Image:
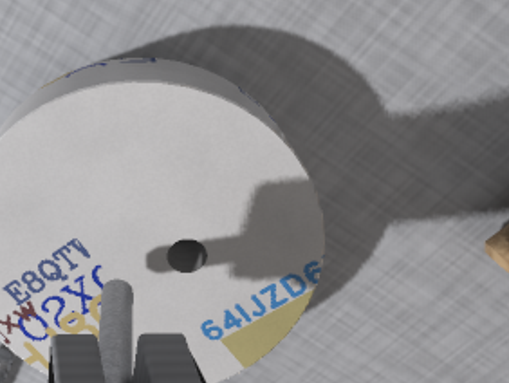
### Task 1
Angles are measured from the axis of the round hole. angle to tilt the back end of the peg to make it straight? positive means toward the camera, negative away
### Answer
+5°
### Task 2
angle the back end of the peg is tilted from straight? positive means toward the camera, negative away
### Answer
-5°
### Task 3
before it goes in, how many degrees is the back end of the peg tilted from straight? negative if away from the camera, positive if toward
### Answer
-5°
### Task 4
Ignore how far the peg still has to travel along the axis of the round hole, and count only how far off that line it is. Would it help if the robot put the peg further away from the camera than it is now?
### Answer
No
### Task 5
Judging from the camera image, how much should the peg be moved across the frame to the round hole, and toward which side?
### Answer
16.9 mm toward the right
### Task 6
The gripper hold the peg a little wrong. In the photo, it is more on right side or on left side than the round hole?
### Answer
Left side
